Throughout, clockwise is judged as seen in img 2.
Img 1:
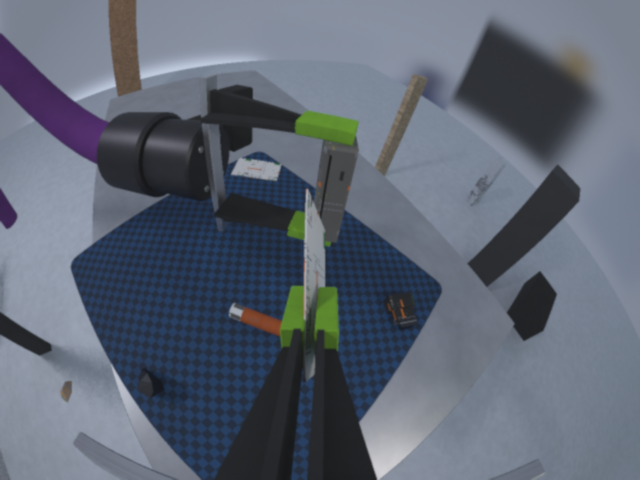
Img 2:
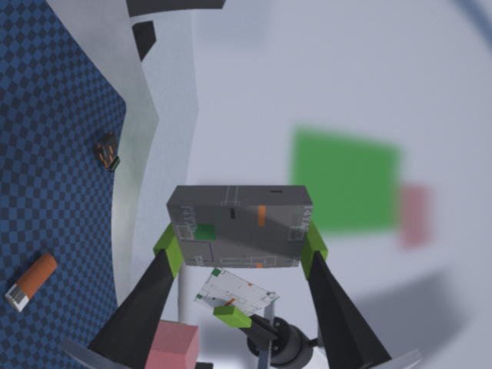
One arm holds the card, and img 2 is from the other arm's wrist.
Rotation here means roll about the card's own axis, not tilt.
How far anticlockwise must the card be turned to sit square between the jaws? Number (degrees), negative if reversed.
8
